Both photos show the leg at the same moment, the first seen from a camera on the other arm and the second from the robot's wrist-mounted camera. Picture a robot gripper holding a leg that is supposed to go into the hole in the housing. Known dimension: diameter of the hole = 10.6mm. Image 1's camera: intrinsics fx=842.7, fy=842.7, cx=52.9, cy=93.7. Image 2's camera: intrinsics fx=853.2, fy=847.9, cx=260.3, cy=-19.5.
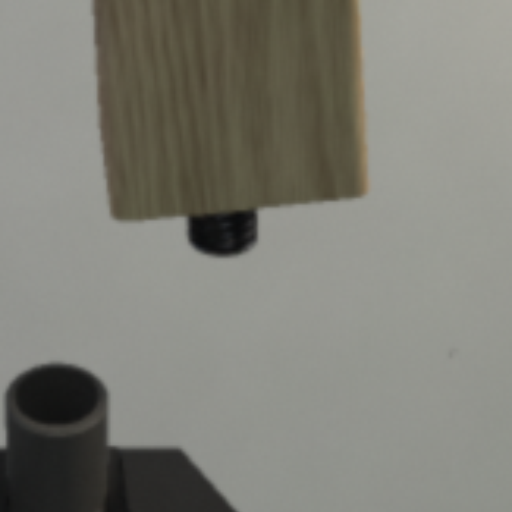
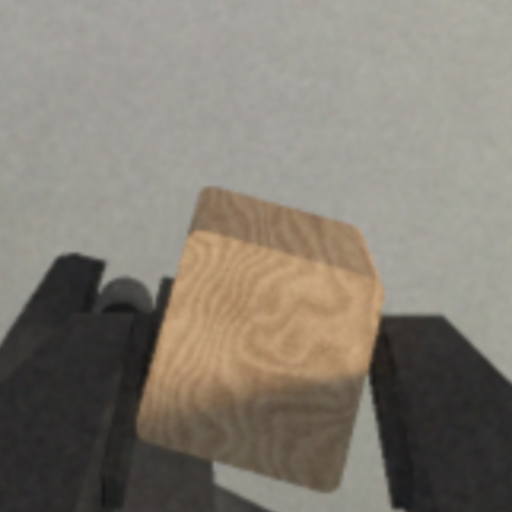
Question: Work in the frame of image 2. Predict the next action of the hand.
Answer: Tilt the leg's rear end 7° to the right, pivoting on its tip. Shift the leg 27.2 mm to the left and 11.3 mm toward the bottom of the picture. Then guide it straight in.
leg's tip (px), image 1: [222, 238]
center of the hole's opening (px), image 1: [56, 395]
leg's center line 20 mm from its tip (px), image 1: [216, 108]
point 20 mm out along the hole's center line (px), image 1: [56, 257]
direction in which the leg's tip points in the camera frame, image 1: [0.12, 0.92, 0.38]
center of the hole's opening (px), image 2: [119, 328]
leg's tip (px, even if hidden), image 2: [260, 277]
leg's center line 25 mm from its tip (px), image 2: [261, 303]
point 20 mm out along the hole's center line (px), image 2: [115, 354]
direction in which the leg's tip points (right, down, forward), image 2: [0.00, 0.18, 0.98]
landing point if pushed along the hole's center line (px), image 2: [254, 268]
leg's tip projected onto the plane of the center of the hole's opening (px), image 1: [217, 308]
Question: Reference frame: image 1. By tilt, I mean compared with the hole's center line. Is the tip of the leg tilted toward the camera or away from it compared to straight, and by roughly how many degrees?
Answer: Away from the camera, 2°
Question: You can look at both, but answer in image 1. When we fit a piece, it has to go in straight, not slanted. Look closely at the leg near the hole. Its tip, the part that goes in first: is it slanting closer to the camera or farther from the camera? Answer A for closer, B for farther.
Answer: B
